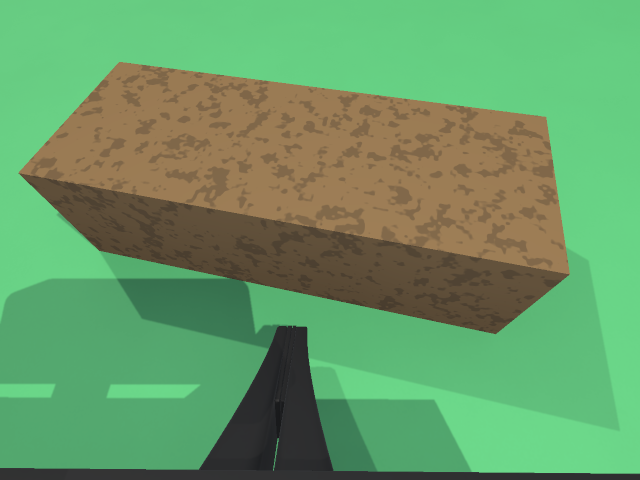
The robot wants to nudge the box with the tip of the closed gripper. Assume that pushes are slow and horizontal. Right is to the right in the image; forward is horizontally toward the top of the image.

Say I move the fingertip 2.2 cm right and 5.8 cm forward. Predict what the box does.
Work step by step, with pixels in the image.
The push goes from (292, 340) to (358, 187).
In the image, it goes mostly up.
The center of mass is at (298, 191). Projected to the push's height, it's at (300, 212).
The push's line passes right of the center of mass.
Pushing up, right of the center of mass, turns it counterclockwise.
Answer: It slides, and turns counterclockwise by about 30° (seen from above).
